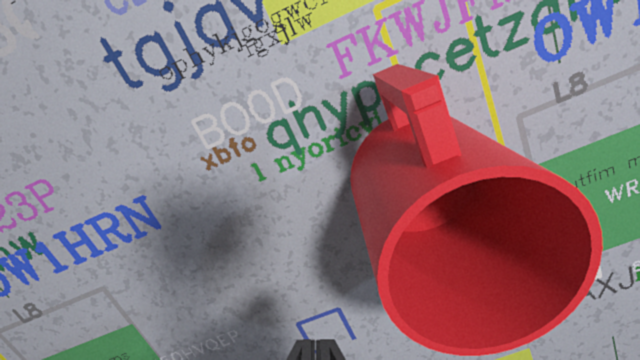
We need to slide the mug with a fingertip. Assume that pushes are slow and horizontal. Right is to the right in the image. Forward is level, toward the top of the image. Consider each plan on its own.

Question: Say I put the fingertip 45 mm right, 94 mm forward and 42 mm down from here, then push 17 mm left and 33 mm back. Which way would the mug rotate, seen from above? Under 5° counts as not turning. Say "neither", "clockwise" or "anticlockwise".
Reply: anticlockwise

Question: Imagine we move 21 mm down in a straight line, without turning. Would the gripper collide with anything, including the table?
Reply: No.

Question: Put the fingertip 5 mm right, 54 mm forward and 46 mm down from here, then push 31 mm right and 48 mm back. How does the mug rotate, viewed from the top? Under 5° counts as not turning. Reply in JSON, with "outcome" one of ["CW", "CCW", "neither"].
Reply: {"outcome": "CCW"}

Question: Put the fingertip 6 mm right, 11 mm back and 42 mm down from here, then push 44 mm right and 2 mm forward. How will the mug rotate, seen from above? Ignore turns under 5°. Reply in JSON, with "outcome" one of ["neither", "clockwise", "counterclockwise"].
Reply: {"outcome": "counterclockwise"}

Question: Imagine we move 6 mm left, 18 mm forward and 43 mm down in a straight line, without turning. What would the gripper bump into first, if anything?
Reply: Nothing
